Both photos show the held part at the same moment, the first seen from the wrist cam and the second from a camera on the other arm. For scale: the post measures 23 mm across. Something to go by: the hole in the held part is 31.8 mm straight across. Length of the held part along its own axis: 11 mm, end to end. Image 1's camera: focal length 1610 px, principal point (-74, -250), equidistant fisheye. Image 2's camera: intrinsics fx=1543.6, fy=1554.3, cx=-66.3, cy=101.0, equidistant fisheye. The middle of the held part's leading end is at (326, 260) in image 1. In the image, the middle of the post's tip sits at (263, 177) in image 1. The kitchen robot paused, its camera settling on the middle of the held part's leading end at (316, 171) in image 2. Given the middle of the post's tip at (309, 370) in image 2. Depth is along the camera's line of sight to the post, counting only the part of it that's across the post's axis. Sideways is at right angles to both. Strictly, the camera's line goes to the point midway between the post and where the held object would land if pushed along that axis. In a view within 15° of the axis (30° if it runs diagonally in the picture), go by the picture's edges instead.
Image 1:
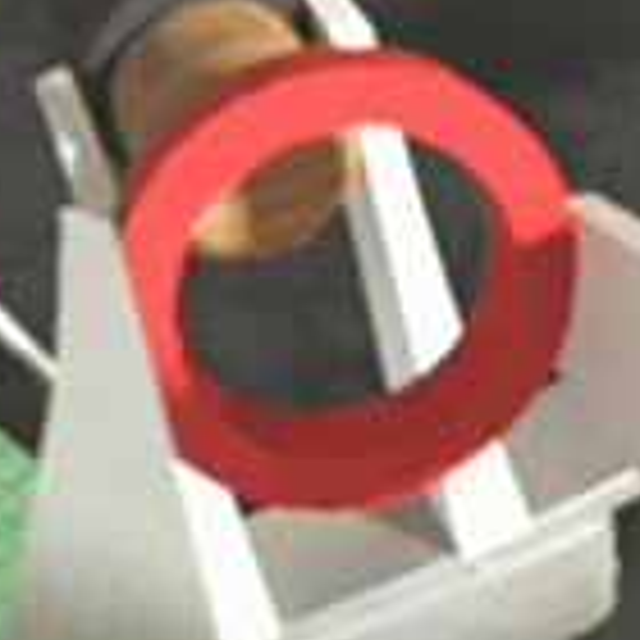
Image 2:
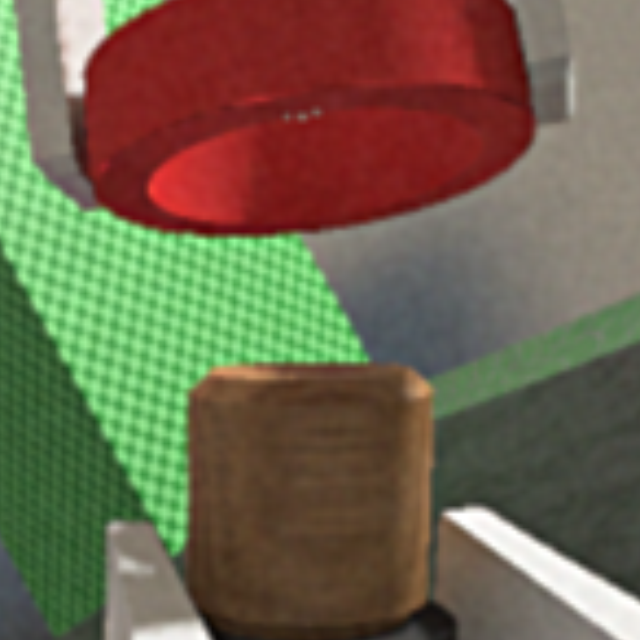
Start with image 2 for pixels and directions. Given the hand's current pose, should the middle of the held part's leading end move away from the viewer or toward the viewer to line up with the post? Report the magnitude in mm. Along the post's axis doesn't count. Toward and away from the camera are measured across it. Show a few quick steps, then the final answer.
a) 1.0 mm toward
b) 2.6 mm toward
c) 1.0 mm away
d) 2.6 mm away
Image 2: leading end at (316, 171), post at (309, 370)
Image 1: leading end at (326, 260), post at (263, 177)
Let g be the gap along the axis, d the offset away from image 2's camera, and s the offset to the right in image 2
s ≈ 0.7 mm
In image 2 it looks 18.4 mm out along the axis: 1.0 g + 0.09 d = 18.4
In image 1 it looks 10.1 mm out along the axis: 0.58 g - 0.75 d + 0.32 s = 10.1
Solving: g = 18.3 mm, d = 1.0 mm
So: a
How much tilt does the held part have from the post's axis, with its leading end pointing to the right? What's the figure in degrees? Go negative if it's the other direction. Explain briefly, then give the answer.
Leading end at (316, 171)
10 mm back along its center line: (302, 73)
If it were straight, that would be at (314, 64)
The difference has a component of 12.5 px to the left
At about 10.42 px/mm, that's 12.5 / 10.42 = 1.2 mm
Its back end leans asin(1.2 / 10) = 7° that way, so its leading end points to the right
So: 7
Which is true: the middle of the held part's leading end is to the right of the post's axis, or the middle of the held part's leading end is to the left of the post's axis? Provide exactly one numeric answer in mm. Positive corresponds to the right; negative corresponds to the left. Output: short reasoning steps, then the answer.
Leading end at (316, 171), post at (309, 370)
Gap along the axis ≈ 18.4 mm
Pushed straight on, it lands at (317, 369)
Its miss has a component of 7.3 px to the right
Scale that way ≈ 10.61 px/mm
Offset = 7.3 / 10.61 = 0.7 mm
So: 0.7
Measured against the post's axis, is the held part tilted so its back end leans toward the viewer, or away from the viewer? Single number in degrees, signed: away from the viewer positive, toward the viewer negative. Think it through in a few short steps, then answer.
If it were straight, the held part would be seen about 92° from end-on
It's seen about 108° from end-on
Its back end leans 108 - 92 = 16° away from the viewer, so its leading end points toward the viewer
So: 16
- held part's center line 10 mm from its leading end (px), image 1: (347, 295)
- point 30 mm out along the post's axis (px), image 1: (360, 340)
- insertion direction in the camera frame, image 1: [-0.11, -0.26, 0.96]
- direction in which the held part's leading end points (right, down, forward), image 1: [0.05, 0.00, 1.00]
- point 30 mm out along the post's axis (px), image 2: (306, 46)
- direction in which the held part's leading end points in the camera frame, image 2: [0.05, 0.93, -0.37]
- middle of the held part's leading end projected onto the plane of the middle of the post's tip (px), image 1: (269, 167)
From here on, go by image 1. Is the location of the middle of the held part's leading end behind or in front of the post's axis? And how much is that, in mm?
in front, 0.7 mm
